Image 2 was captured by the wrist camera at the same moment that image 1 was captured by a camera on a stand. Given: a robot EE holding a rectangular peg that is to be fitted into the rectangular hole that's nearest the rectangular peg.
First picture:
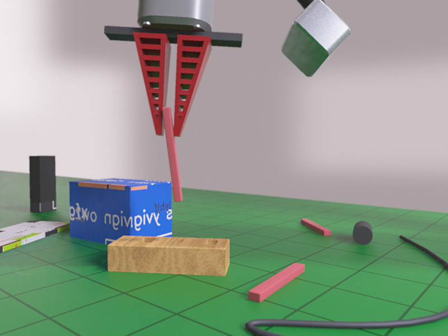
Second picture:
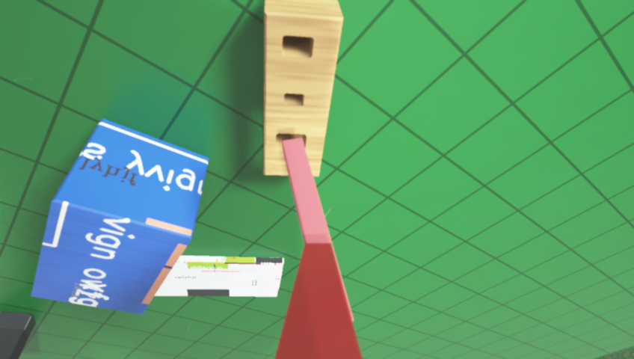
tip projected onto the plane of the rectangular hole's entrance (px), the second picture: [290, 100]
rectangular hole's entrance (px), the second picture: [293, 99]
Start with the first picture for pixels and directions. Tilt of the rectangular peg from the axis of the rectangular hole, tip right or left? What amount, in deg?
7.1° right
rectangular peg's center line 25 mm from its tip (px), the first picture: [174, 167]
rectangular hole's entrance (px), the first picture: [178, 241]
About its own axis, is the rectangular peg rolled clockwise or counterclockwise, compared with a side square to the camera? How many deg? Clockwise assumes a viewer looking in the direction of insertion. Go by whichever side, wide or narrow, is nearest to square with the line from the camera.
Hard to tell from this view: probably between 13.0° clockwise and 31.0° counterclockwise. I'd look again from closer, or from another side.
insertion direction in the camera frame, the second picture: [-0.08, -0.70, 0.71]
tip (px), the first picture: [178, 200]
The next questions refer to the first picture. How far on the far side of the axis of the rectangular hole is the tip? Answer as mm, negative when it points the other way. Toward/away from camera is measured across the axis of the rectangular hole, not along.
2
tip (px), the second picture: [292, 143]
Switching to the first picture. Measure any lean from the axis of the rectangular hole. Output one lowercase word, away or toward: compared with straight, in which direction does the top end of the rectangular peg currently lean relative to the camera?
toward
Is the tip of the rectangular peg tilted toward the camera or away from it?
away
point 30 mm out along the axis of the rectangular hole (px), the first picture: [178, 200]
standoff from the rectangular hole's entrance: 30 mm
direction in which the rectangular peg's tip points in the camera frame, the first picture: [0.10, 0.97, 0.20]
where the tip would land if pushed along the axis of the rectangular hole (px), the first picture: [178, 240]
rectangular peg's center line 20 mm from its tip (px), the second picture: [302, 184]
